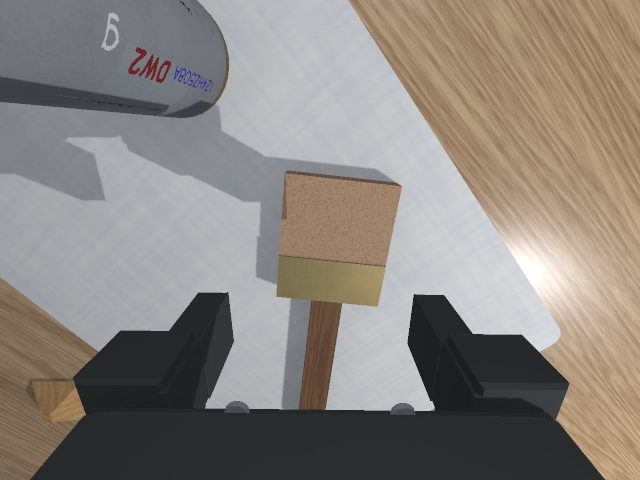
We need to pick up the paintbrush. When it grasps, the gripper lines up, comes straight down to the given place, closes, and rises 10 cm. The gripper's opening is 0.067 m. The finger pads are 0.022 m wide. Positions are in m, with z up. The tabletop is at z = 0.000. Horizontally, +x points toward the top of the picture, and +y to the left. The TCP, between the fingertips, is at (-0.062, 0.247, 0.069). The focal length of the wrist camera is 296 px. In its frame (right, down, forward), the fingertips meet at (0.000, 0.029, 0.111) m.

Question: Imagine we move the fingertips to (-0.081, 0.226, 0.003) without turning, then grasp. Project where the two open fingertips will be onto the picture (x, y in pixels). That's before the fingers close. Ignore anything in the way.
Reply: (300, 279) and (411, 280)

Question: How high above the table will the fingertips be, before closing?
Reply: 0.003 m

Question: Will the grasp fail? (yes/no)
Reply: yes
